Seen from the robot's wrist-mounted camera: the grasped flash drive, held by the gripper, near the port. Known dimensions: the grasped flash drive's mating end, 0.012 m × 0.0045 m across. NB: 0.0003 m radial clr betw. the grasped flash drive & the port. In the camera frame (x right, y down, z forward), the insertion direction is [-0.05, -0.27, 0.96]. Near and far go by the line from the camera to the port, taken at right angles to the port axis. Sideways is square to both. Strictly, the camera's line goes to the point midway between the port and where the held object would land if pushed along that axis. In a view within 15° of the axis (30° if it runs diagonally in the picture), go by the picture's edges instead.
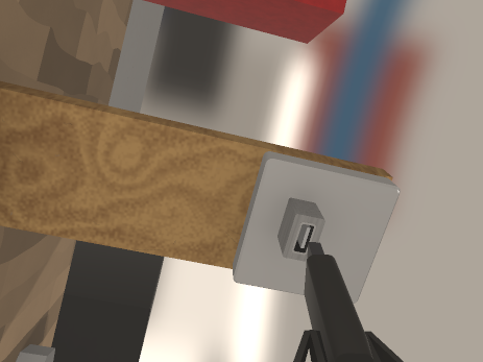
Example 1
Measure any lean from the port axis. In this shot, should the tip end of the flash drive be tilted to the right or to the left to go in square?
It should be tilted to the left.

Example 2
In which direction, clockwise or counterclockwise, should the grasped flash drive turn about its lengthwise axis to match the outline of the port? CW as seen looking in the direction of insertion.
clockwise

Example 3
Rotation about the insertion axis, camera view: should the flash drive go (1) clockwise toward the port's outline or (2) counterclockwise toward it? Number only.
1

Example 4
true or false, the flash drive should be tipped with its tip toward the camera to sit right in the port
true

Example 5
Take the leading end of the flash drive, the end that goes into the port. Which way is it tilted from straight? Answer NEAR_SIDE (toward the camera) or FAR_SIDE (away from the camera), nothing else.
FAR_SIDE

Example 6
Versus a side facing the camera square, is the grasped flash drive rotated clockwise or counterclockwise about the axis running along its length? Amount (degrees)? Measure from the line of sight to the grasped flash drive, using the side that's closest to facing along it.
clockwise, 19 degrees

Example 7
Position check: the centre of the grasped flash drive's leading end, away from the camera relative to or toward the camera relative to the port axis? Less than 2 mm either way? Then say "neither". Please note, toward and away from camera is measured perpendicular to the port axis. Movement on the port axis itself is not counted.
neither

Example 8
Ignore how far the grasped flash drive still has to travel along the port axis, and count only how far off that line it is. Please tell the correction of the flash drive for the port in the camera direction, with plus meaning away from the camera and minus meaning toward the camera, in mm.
+1 mm

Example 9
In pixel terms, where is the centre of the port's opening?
(303, 238)

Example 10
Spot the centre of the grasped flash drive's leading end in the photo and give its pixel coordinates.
(313, 256)

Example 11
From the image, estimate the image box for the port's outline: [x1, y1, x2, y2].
[293, 223, 314, 253]

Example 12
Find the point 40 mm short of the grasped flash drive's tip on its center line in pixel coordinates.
(339, 342)

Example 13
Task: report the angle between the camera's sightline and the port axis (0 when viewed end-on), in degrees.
33 degrees

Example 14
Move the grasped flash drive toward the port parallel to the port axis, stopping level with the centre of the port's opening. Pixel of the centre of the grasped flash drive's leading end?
(304, 236)
